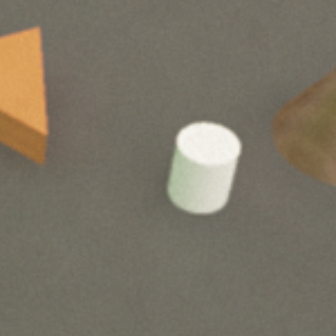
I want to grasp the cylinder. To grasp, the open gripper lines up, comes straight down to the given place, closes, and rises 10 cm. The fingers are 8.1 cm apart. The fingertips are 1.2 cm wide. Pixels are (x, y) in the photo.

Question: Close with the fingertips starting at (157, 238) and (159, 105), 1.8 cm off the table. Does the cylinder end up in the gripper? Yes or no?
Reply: No
